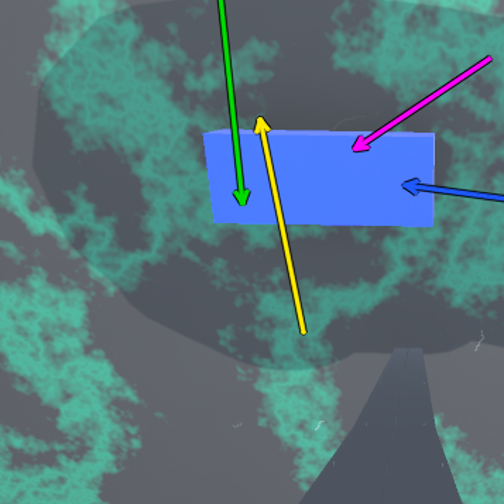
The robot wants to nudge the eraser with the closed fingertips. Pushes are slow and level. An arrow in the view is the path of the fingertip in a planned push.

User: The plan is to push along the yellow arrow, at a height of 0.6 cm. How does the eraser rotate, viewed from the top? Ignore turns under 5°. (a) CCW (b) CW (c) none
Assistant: b
